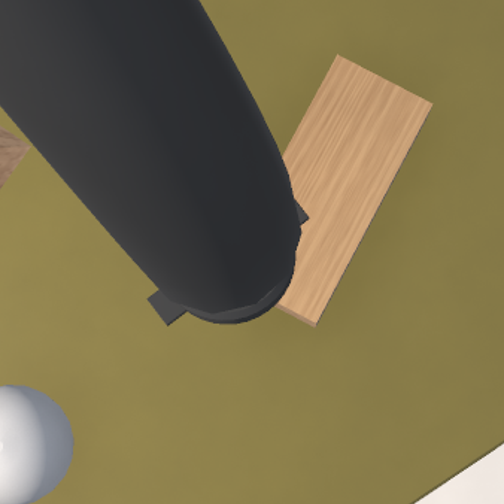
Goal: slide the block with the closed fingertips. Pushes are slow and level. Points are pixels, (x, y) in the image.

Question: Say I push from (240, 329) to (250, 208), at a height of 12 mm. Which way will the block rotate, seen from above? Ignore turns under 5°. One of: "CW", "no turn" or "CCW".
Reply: CW
